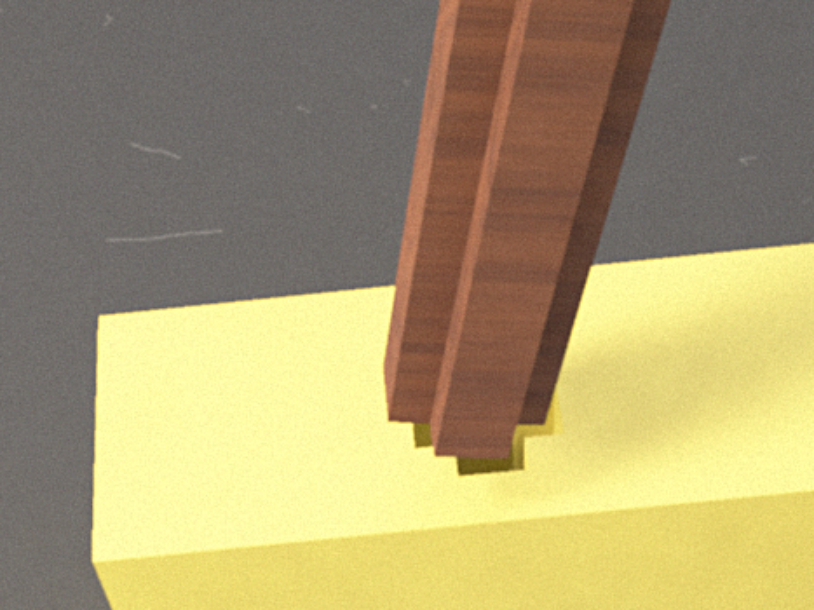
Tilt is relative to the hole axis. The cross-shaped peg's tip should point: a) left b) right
b
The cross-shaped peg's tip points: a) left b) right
a
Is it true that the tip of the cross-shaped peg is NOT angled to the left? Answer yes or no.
no
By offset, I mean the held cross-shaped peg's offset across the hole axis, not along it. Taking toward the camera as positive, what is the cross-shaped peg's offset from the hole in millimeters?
7.0 mm
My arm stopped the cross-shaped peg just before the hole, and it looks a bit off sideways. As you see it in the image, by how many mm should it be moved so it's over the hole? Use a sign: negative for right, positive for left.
-2.8 mm
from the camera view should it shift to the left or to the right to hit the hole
to the right
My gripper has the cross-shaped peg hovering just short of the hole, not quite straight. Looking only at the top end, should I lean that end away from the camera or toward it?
Toward the camera.
